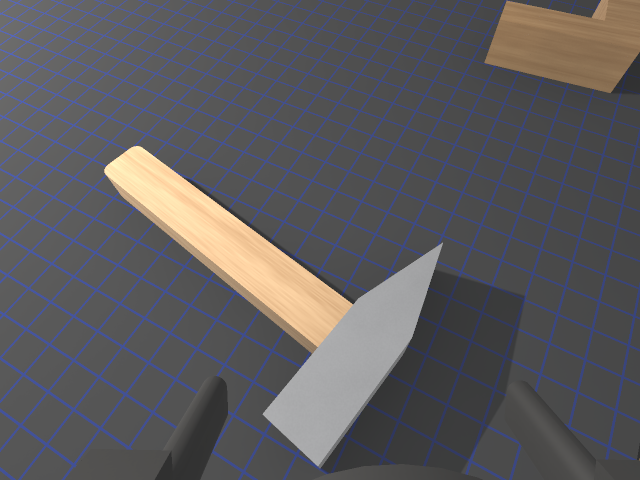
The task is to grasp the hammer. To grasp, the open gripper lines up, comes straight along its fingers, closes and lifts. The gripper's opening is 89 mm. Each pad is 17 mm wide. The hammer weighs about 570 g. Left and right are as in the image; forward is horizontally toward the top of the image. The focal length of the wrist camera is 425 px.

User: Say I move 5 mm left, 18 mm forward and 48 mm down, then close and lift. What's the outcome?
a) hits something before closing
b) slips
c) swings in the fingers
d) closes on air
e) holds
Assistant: e

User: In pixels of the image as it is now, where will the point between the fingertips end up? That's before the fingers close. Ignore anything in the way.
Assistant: [343, 376]

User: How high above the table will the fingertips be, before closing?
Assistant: 9 mm
